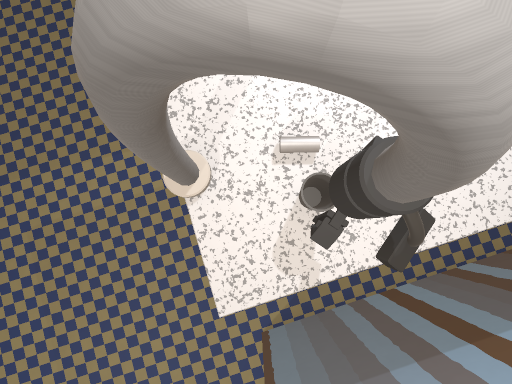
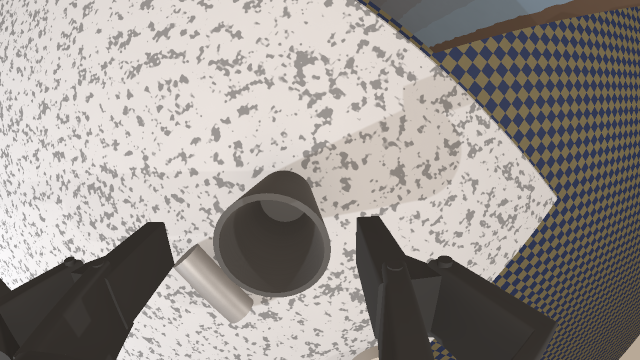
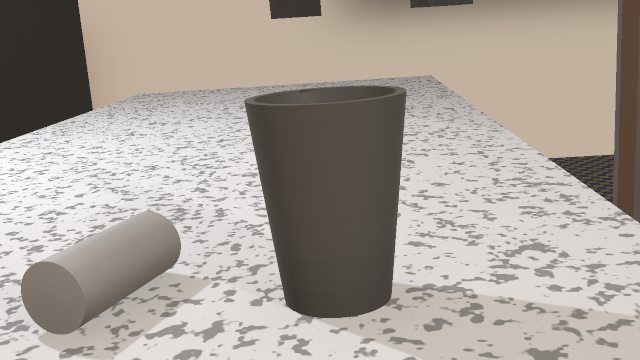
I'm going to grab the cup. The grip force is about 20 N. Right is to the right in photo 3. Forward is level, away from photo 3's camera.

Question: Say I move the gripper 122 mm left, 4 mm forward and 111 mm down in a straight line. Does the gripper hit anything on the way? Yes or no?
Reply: Yes
